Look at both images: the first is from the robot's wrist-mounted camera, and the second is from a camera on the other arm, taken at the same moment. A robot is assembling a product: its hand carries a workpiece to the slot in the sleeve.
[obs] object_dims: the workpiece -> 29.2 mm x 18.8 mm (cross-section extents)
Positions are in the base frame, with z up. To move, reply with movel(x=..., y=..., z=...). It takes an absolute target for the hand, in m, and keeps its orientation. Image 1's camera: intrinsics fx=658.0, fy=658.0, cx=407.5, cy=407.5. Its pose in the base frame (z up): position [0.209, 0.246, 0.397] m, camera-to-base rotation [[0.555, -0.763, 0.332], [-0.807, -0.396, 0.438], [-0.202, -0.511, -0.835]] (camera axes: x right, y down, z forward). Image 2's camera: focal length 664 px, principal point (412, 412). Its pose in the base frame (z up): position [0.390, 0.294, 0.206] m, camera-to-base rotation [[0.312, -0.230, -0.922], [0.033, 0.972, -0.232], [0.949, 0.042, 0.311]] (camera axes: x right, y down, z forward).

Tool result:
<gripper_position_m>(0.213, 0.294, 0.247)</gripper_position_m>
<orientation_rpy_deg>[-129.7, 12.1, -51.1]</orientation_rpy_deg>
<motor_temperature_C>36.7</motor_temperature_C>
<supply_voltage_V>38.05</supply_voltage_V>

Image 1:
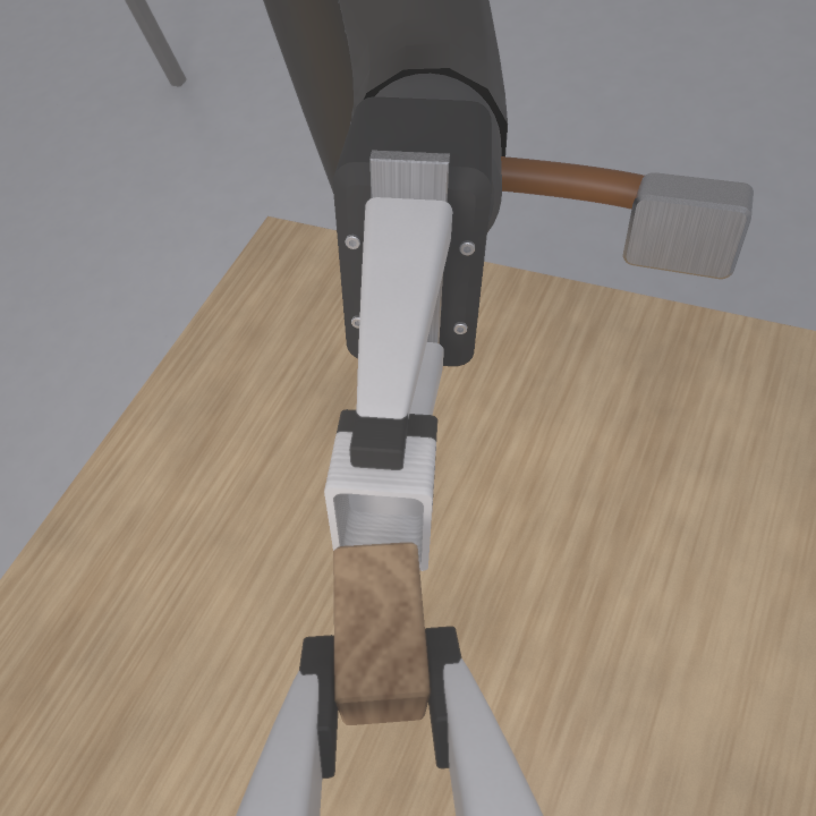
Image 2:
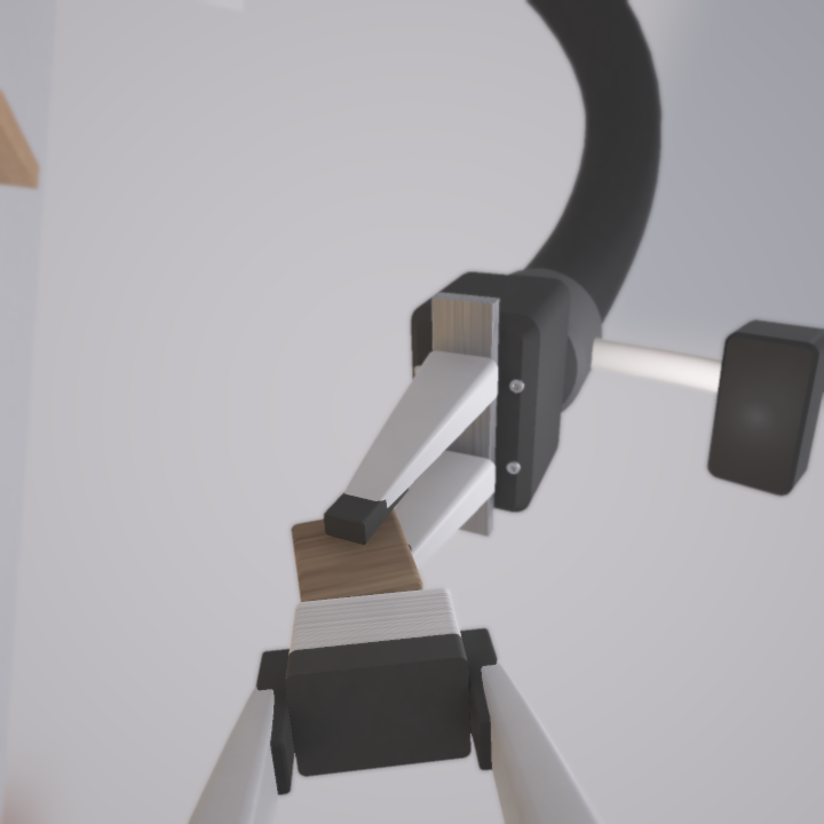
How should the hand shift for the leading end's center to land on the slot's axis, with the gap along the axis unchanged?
movel(x=0.214, y=0.294, z=0.249)
